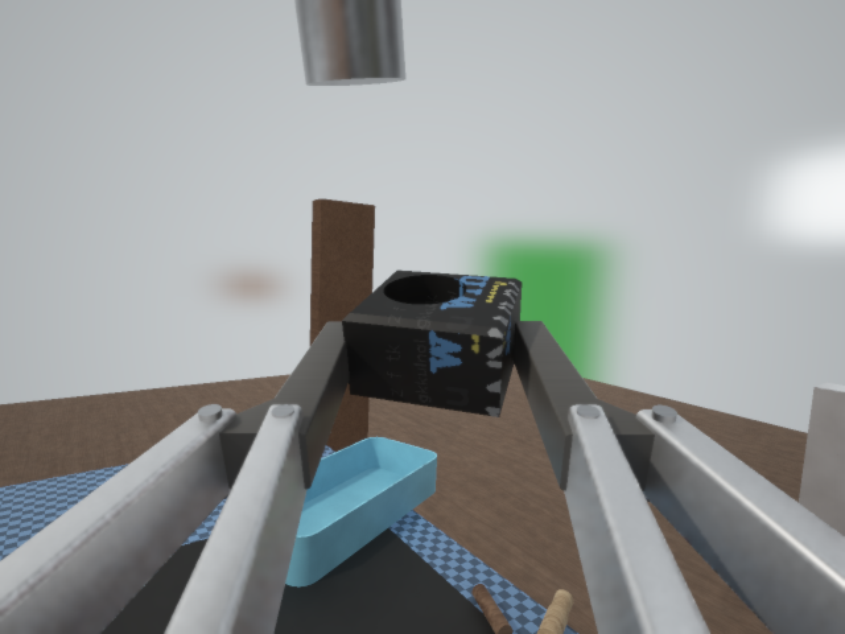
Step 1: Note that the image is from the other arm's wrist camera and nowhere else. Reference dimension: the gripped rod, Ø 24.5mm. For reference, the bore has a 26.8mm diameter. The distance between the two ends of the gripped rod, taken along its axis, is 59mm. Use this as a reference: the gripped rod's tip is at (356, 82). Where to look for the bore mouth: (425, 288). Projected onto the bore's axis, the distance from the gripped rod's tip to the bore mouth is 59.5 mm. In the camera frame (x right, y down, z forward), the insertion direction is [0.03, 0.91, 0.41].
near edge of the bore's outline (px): (428, 304)
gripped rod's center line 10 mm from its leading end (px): (351, 35)
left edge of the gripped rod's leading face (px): (306, 85)
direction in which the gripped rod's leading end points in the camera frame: [0.06, 0.92, 0.39]
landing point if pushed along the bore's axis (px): (374, 305)
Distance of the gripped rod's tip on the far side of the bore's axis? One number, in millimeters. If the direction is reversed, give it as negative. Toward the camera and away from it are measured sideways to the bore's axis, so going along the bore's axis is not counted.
-12
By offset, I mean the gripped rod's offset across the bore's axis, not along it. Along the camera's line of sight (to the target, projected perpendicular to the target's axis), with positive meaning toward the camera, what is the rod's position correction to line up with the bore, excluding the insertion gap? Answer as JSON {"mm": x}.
{"mm": -12}
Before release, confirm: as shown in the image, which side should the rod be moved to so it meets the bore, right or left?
Right
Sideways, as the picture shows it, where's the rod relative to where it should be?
Too far left
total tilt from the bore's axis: 2°
